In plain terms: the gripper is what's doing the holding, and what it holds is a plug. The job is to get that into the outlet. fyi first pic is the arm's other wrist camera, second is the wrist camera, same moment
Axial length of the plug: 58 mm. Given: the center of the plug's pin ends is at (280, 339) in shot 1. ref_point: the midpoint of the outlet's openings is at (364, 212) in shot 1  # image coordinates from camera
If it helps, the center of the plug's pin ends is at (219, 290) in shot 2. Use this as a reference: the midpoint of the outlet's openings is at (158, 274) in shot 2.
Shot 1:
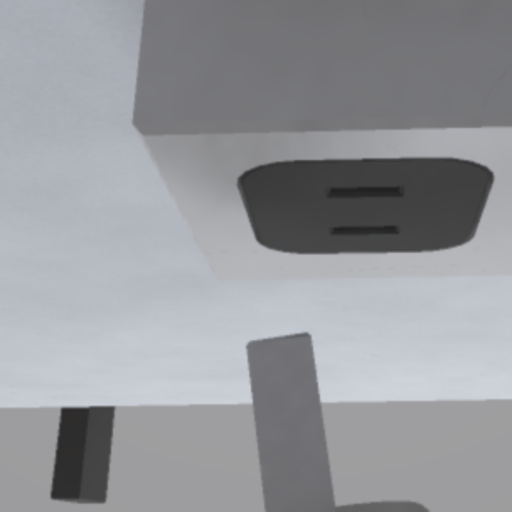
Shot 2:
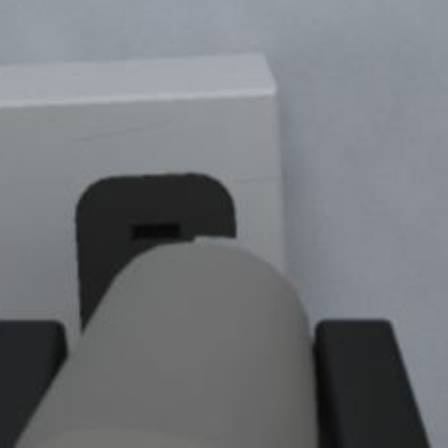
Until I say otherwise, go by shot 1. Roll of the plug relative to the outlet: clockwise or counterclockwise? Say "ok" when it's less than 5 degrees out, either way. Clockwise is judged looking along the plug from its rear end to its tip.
ok
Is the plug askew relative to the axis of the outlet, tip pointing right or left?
Left
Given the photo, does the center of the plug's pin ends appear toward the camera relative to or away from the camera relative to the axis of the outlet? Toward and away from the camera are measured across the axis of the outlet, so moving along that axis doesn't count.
Away
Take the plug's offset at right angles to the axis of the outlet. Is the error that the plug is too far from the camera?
Yes
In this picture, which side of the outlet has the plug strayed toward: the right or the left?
It has strayed toward the left.
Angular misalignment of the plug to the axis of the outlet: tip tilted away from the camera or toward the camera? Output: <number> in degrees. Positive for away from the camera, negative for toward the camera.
-8
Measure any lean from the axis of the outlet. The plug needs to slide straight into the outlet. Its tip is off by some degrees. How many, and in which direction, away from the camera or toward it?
8 degrees, toward the camera.
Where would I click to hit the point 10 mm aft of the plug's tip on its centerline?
(294, 446)
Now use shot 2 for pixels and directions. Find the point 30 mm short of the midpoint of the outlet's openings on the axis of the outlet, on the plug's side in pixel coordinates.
(149, 411)
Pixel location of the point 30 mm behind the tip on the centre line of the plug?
(189, 408)
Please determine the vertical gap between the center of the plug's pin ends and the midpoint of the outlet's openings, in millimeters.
12.0 mm
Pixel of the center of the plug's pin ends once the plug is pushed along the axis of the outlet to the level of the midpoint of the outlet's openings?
(215, 247)
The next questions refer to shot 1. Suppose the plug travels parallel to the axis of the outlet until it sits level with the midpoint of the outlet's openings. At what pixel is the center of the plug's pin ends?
(281, 225)
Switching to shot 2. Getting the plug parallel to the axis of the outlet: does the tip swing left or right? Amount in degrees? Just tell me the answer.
Left, 8 degrees
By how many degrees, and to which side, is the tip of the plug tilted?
8° to the right
